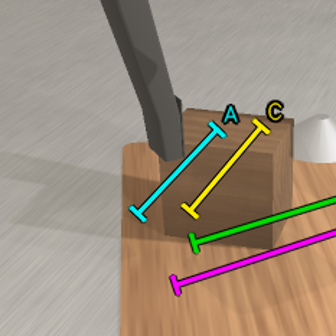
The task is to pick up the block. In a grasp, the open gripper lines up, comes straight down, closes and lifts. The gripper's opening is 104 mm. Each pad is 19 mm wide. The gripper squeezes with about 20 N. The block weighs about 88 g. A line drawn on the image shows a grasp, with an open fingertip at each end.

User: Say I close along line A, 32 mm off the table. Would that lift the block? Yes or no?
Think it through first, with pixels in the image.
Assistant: Open fingertips: (137, 213) and (217, 129)
Way in: clear.
The fingers overlap it by 23 mm from their tips.
Width at the pads: 45 mm
Once gripped, the pads press on it head-on.
Weight: about 88 g
Center of mass: (228, 177), 26 mm horizontally from the middle of where it's gripped
The pads can hold that.
Answer: Yes
